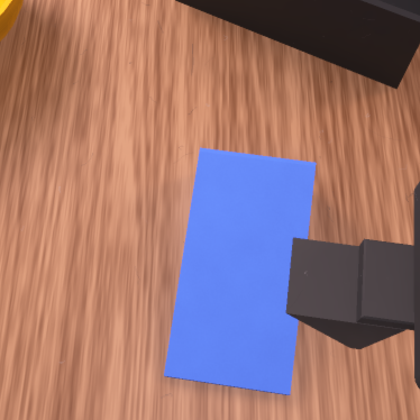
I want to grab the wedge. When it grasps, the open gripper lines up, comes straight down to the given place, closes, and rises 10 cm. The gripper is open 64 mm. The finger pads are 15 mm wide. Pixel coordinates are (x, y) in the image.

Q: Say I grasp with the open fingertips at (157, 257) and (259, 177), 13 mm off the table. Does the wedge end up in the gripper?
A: No.
